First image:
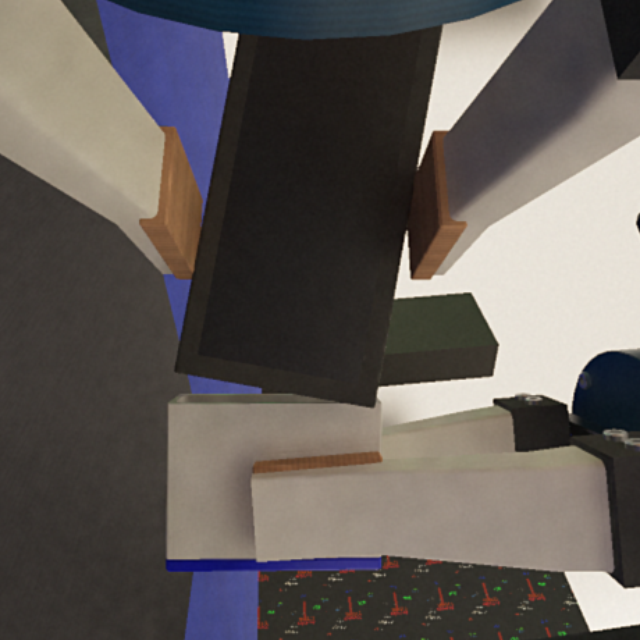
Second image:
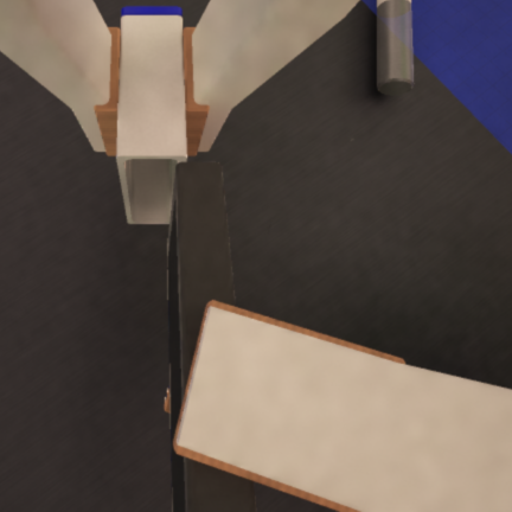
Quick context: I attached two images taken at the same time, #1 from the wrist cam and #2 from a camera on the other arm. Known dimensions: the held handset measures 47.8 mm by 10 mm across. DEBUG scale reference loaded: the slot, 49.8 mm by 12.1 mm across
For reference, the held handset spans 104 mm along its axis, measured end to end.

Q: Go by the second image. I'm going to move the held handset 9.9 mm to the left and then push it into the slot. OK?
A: No. Tilt the held handset's rear end 10.2 degrees away from the viewer, pivoting on its tip. Then make that move, and guide it straight in.
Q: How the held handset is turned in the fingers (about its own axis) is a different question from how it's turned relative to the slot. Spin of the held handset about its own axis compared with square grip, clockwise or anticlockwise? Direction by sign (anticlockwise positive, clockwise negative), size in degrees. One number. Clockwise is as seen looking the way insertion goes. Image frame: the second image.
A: -0.8
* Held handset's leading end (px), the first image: (275, 387)
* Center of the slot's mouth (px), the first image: (276, 398)
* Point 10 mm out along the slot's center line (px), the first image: (276, 359)
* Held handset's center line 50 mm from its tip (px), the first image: (313, 184)
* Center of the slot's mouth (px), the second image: (151, 196)
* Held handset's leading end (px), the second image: (190, 212)
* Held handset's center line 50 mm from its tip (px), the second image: (201, 439)
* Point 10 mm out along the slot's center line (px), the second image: (151, 234)
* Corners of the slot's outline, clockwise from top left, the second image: (123, 158), (180, 158), (170, 222), (132, 222)
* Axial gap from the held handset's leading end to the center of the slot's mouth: 4.4 mm
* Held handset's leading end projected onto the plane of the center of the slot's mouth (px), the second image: (189, 196)
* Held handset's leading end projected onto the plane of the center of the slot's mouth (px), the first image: (275, 405)
